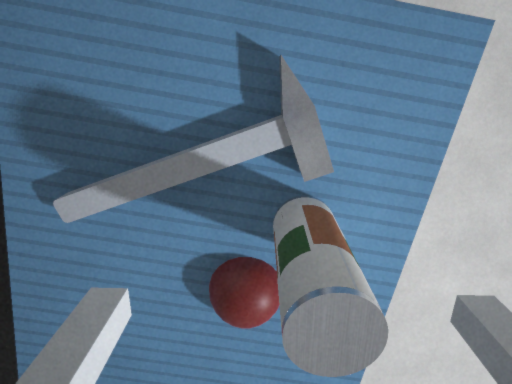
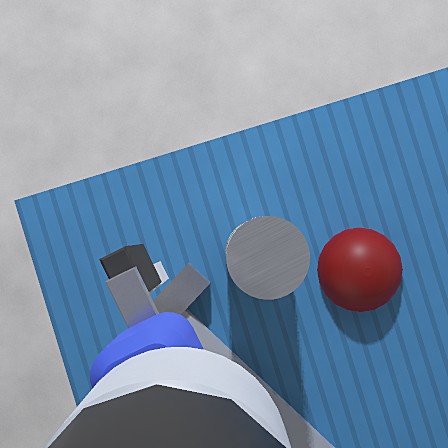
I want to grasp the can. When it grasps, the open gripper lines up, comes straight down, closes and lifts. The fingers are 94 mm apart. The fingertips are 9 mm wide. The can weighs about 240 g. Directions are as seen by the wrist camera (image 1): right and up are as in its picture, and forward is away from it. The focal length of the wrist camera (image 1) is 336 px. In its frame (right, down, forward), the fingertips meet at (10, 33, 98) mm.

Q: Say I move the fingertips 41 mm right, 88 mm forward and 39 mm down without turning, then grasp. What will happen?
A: It's held firmly, and lifts cleanly.

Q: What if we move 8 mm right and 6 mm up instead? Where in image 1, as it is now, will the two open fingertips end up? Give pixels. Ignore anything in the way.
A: (157, 279) and (480, 286)

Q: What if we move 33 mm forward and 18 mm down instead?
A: (161, 319) and (402, 324)

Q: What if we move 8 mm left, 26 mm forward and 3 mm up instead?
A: (134, 270) and (389, 275)

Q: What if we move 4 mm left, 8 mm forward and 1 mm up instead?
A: (128, 291) and (426, 297)
